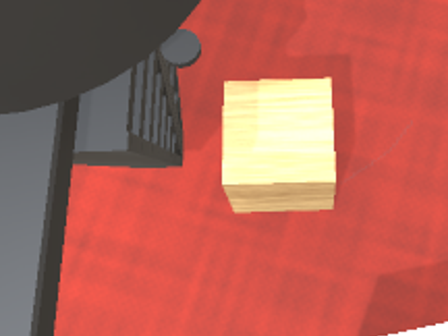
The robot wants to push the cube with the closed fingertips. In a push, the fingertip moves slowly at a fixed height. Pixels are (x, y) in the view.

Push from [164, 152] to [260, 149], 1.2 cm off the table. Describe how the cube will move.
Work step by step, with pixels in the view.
In the view, it goes mostly right.
The center of mass is at [280, 148].
The push's line passes through the center of mass.
Pushing right, through the center of mass, slides it with almost no turn.
Answer: It slides along with almost no turn.
